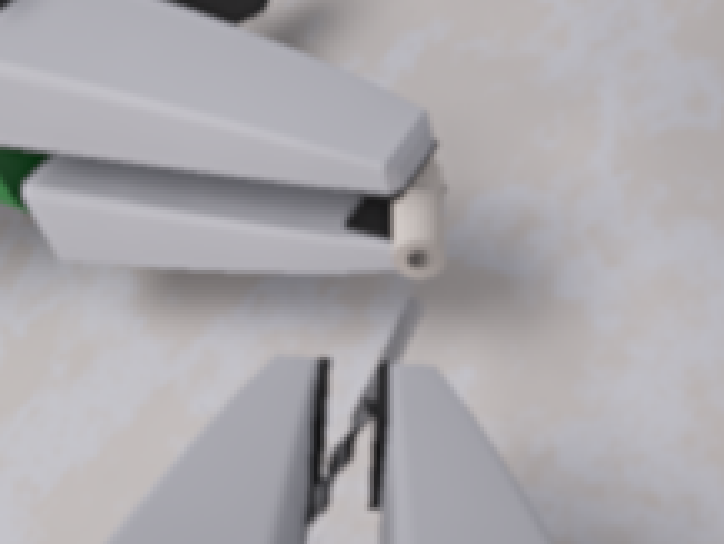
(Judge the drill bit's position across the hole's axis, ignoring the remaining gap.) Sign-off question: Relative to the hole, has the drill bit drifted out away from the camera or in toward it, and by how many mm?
Out away from the camera, 2.1 mm
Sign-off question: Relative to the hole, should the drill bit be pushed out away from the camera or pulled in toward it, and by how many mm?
In toward the camera, 2.1 mm
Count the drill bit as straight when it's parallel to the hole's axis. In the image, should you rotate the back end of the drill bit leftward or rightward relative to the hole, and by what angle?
Rightward, 18.8°
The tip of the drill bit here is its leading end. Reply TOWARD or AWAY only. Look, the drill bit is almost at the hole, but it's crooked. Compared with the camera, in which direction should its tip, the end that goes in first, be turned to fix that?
TOWARD
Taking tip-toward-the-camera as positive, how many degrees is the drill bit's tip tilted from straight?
-2.5 degrees
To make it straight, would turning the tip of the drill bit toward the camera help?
Yes
